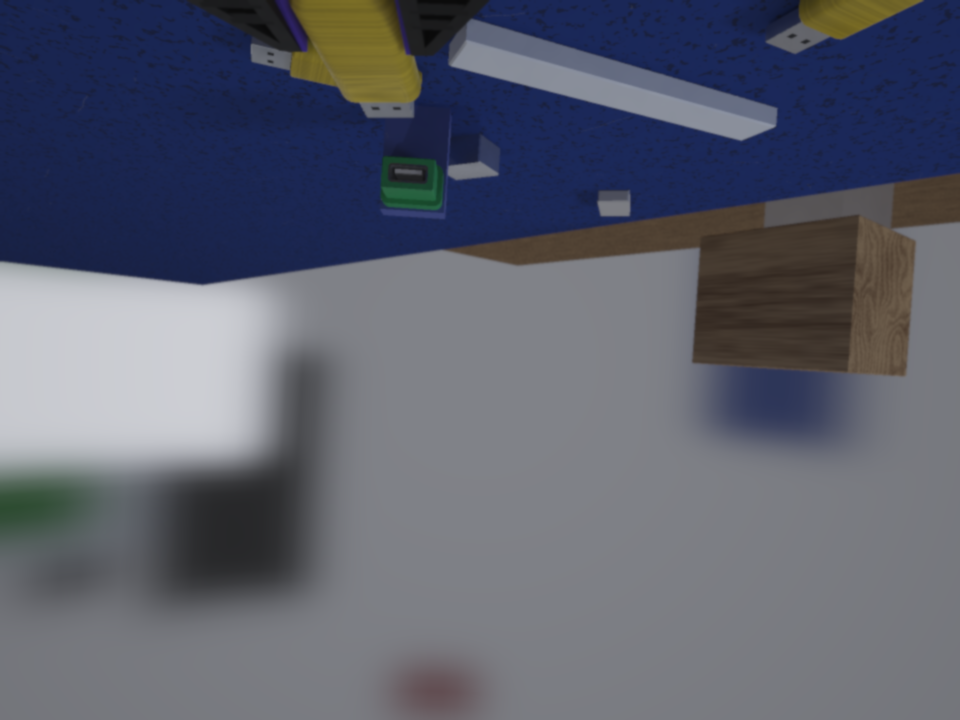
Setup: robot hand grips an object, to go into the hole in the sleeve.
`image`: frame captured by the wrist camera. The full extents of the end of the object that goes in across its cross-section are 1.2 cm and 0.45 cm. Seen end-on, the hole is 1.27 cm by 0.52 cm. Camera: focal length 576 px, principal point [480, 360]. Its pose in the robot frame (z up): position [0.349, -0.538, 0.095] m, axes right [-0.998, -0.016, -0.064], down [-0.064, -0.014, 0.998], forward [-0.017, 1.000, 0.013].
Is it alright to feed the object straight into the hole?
Not yet. Swing the object's back end 2.1° right, pivoting on its tip. Twist it 2.7° clockwise, as seen from its back end. Move the object 1.3 mm left and 3.0 mm to the far side. Then guide it straight in.
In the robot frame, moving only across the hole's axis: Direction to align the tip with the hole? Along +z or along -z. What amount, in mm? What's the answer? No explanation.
2.3 mm -z
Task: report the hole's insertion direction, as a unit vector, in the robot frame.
[0.00, 1.00, 0.00]
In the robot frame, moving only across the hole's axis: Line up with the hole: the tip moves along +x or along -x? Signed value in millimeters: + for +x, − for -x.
2.3
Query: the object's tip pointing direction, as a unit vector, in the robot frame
[-0.04, 1.00, 0.00]
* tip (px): [390, 109]
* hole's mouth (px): [408, 173]
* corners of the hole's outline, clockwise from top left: [390, 165], [426, 167], [425, 181], [389, 179]
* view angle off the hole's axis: 18.0°
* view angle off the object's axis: 24.6°
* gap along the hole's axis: 60.7 mm
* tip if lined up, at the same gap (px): [381, 99]
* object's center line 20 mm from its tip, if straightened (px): [377, 70]
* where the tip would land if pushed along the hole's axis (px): [414, 180]
